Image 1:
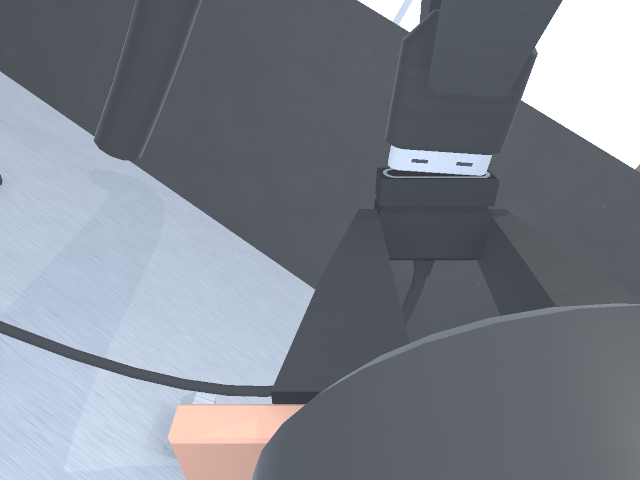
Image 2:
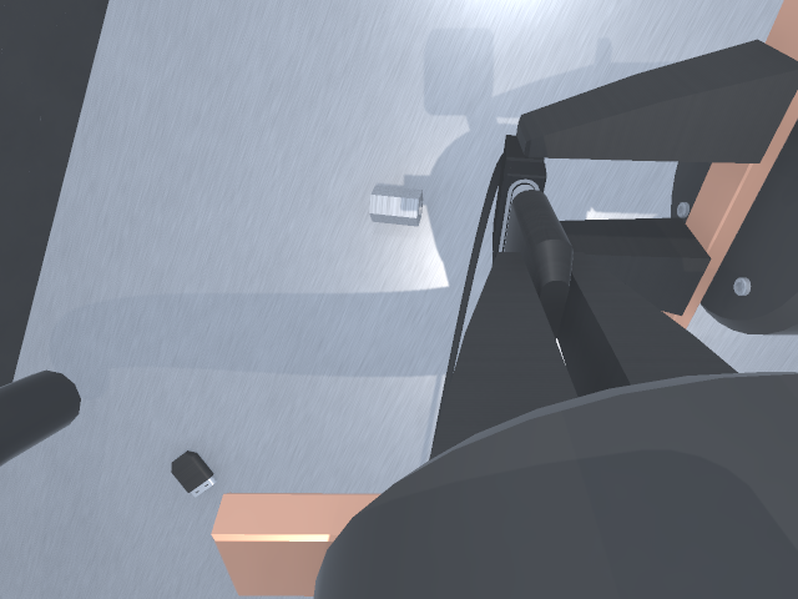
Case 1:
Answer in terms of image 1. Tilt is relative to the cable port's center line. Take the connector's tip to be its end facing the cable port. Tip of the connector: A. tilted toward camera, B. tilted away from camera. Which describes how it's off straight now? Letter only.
B
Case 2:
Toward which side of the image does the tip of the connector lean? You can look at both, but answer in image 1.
Left
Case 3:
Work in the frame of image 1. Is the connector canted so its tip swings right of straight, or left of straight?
Left
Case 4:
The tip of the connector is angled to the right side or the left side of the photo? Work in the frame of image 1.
It is angled to the left side.
